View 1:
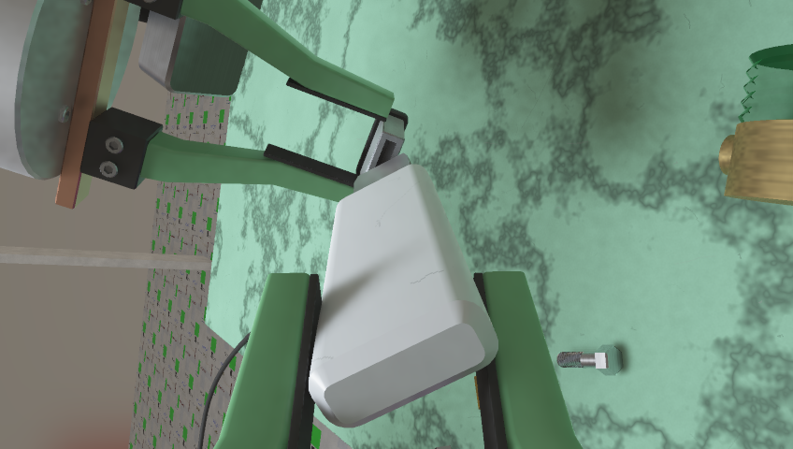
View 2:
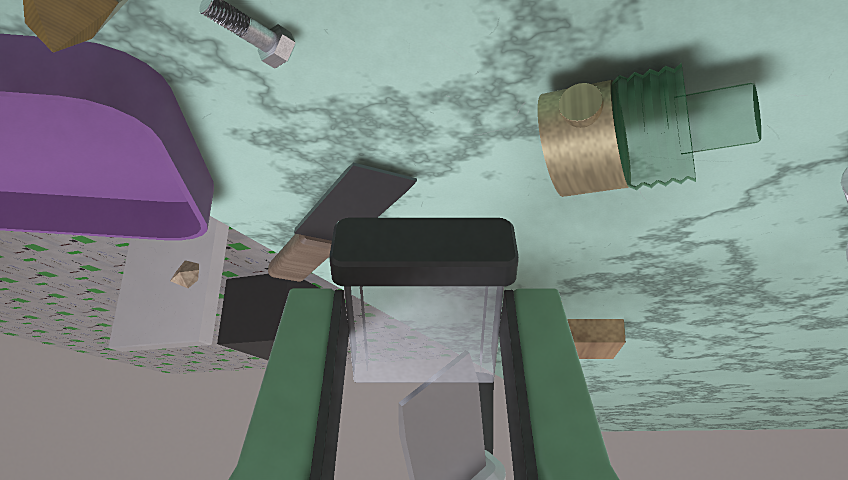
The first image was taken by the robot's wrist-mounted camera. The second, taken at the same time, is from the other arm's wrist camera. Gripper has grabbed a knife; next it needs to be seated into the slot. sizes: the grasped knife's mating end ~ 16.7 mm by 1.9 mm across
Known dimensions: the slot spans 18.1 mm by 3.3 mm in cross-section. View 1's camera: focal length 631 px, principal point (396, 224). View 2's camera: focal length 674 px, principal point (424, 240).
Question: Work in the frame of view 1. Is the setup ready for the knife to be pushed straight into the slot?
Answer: No. Tilt the knife's rear end 2° left and 6° away from the camera, pivoting on its tip. Turn it 41° counterclockwise, as seen from its rear end. Shift the knife 1.8 mm away from the camera. Then push it straight in.
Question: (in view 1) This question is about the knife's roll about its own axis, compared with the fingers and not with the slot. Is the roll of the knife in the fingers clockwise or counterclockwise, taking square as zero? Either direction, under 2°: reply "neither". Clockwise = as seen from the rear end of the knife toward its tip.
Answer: Counterclockwise
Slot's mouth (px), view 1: (380, 168)
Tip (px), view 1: (381, 165)
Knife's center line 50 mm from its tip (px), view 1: (386, 215)
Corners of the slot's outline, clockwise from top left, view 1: (386, 139), (396, 143), (374, 197), (364, 193)
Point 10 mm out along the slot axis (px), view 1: (379, 180)
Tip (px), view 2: (435, 377)
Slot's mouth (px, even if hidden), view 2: (424, 366)
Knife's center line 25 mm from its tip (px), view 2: (448, 461)
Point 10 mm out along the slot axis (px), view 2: (424, 403)
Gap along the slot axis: 2.5 mm
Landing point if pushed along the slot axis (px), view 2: (435, 367)
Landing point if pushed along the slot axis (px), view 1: (381, 163)
